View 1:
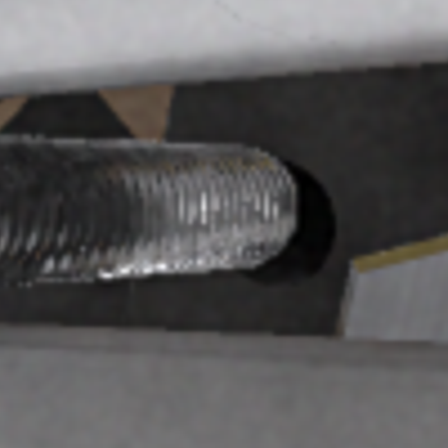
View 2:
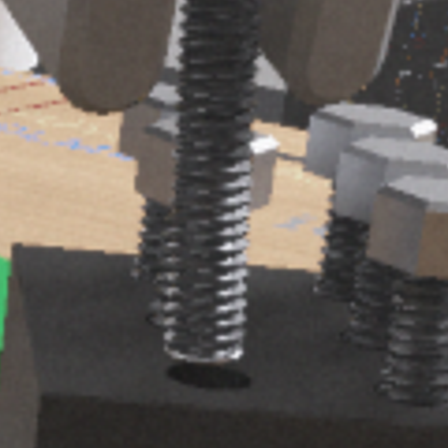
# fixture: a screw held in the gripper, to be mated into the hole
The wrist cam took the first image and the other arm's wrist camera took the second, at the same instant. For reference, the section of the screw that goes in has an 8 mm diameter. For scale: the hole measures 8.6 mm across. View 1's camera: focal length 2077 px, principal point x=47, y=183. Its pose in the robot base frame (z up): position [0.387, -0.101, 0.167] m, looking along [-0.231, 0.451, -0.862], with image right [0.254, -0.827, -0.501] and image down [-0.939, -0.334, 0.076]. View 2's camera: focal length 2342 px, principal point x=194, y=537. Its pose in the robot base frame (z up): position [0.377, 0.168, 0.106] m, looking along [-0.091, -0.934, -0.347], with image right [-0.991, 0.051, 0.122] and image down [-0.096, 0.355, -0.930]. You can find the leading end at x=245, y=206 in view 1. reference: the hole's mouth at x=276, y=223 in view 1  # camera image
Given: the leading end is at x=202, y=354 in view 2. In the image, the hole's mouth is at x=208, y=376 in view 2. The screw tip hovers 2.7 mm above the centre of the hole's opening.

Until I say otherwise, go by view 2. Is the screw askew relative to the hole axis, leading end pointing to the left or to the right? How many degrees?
right, 4.1°
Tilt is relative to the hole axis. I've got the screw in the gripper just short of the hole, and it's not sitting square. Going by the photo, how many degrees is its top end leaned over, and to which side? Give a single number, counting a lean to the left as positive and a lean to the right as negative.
4.1°
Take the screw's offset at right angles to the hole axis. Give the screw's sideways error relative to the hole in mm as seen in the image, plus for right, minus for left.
-0.9 mm
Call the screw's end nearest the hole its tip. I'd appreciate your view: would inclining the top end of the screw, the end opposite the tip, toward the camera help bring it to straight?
No
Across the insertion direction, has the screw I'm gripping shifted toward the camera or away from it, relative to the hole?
It has shifted toward the camera.
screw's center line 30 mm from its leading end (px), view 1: x=9, y=210
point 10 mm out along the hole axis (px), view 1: x=210, y=238
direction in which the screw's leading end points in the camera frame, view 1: [0.50, 0.00, 0.87]
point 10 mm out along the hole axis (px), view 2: x=221, y=278
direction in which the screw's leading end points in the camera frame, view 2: [-0.05, 0.93, 0.37]
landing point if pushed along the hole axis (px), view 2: x=199, y=380
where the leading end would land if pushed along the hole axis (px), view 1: x=262, y=202
